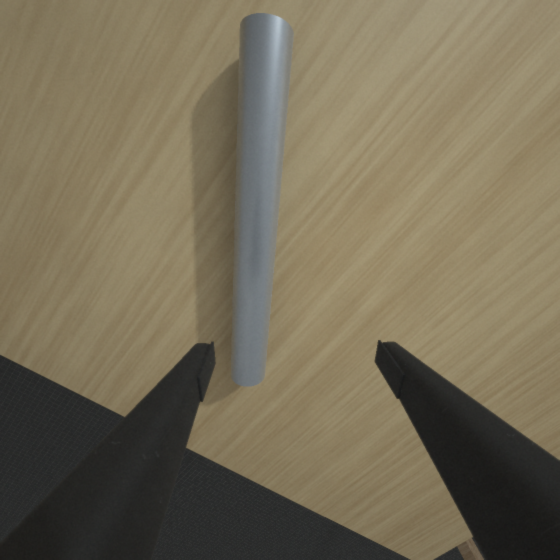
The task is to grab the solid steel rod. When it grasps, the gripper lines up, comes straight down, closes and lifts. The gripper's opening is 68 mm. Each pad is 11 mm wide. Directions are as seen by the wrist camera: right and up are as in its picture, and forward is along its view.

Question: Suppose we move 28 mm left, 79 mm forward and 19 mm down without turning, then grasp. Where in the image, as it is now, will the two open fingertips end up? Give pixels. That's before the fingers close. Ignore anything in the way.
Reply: (205, 346) and (296, 345)

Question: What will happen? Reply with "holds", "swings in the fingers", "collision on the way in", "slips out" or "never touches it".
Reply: swings in the fingers

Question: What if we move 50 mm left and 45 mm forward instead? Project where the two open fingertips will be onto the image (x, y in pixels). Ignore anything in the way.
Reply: (151, 329) and (264, 329)

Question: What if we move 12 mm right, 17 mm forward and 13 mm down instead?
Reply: (248, 368) and (386, 367)

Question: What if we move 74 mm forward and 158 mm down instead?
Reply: (242, 541) and (336, 538)

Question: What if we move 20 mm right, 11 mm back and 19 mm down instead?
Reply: (261, 412) and (440, 409)

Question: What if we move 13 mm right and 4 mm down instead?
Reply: (246, 361) and (406, 359)

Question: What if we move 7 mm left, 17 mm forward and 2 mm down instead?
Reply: (210, 345) and (349, 344)

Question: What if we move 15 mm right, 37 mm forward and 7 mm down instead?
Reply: (259, 345) and (377, 344)
